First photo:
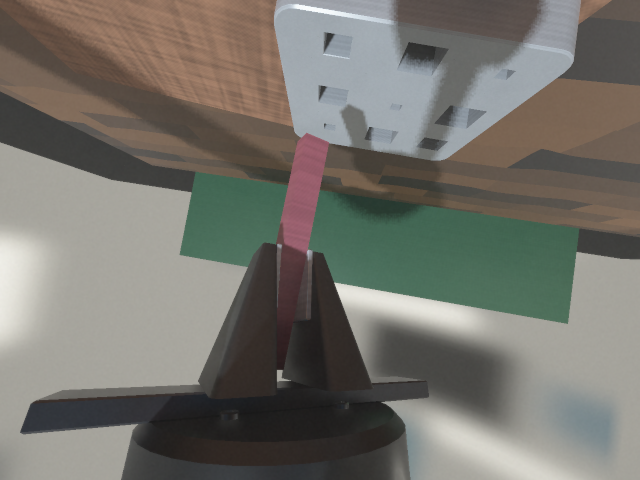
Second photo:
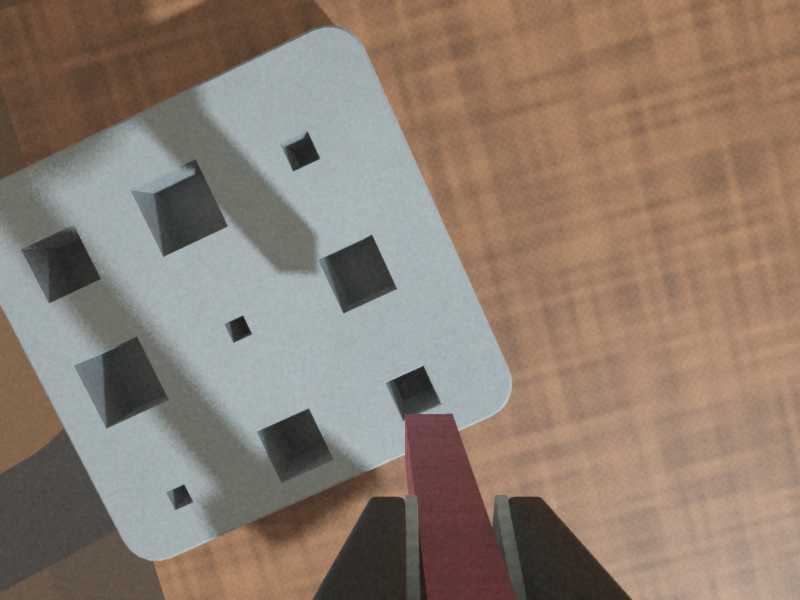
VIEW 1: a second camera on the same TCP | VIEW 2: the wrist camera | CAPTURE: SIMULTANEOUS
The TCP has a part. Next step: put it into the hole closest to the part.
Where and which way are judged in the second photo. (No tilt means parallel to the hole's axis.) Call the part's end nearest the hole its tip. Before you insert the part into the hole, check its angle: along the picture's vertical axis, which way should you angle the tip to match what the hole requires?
Down
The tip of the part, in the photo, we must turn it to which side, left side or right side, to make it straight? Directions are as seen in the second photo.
right
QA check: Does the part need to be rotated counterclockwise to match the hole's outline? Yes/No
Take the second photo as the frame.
Yes
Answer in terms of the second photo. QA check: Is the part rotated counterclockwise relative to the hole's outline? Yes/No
No
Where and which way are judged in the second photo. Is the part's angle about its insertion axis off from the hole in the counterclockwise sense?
No.
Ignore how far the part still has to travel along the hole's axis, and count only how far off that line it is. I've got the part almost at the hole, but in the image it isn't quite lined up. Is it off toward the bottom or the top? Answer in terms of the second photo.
top
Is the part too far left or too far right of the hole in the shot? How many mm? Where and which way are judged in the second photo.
Right, 3.1 mm
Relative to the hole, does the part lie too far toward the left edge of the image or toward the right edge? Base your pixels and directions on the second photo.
It lies too far toward the right edge.
